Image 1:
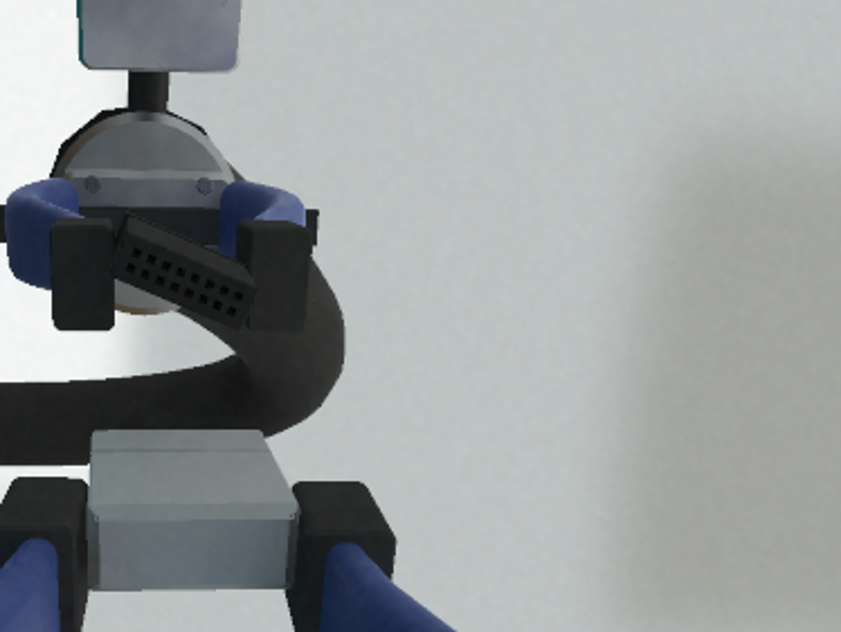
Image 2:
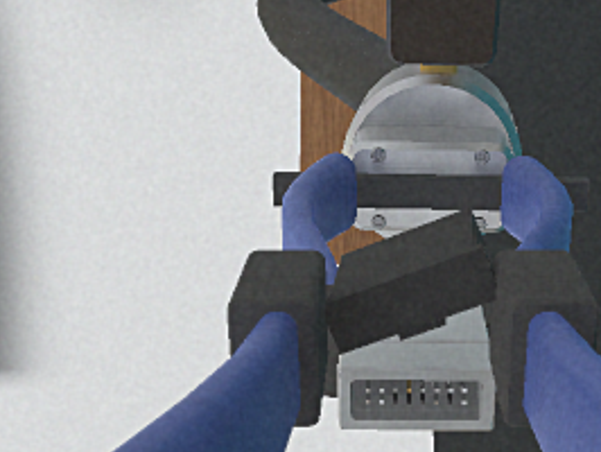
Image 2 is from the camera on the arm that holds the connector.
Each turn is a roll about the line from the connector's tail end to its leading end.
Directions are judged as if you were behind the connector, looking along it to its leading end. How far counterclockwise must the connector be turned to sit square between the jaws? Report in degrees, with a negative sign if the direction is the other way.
-22
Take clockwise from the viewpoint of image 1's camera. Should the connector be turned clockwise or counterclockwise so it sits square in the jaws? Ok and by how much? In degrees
Counterclockwise, 22°
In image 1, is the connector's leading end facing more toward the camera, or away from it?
Toward
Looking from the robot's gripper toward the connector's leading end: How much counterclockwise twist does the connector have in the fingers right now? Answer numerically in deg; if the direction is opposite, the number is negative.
22
